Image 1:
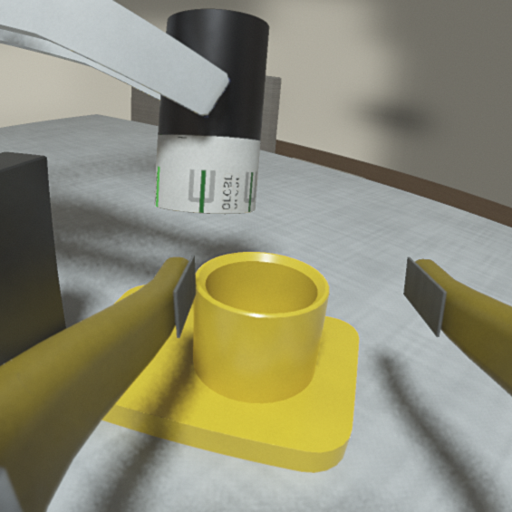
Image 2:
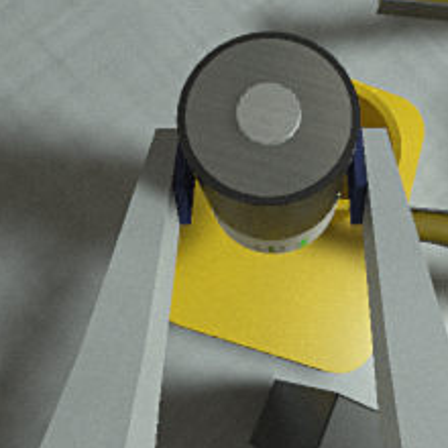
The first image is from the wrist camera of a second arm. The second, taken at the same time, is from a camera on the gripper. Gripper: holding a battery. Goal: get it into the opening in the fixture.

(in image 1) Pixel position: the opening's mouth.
[262, 279]

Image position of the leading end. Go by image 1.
[204, 207]

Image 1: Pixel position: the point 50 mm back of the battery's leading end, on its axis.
[215, 55]

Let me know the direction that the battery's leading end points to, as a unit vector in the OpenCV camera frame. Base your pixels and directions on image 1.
[-0.08, 0.96, 0.26]

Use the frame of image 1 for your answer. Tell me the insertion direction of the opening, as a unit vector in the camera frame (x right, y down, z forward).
[-0.07, 0.89, 0.45]

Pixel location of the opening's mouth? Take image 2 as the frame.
[339, 141]

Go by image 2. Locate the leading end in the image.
[273, 190]

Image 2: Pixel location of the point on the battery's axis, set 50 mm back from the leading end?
[269, 133]

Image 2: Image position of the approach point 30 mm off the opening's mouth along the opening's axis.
[372, 109]

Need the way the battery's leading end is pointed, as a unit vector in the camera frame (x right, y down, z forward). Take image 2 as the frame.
[0.00, 0.28, 0.96]

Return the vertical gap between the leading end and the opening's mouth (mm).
14.1 mm

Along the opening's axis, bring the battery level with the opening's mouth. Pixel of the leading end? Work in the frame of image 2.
[264, 200]

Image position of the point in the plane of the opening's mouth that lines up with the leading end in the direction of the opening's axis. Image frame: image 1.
[203, 246]

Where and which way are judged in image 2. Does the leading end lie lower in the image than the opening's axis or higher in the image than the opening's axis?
Lower
